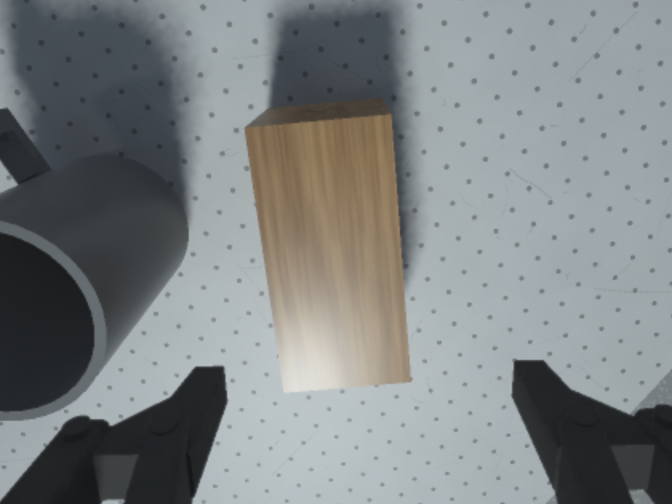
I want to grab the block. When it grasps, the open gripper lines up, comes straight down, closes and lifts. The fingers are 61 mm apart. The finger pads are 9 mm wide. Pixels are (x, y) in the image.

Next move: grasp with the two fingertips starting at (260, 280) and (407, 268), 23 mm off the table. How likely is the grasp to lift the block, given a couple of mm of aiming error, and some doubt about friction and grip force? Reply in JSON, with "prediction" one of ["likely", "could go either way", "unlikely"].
{"prediction": "likely"}
